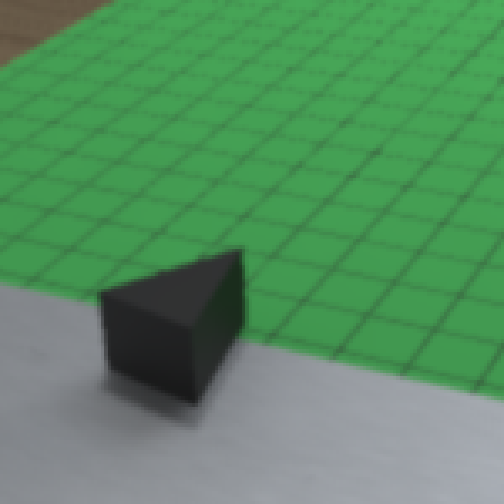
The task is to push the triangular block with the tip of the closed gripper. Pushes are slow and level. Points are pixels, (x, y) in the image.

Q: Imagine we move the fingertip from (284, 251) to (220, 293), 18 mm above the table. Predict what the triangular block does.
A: It slides along with almost no turn.
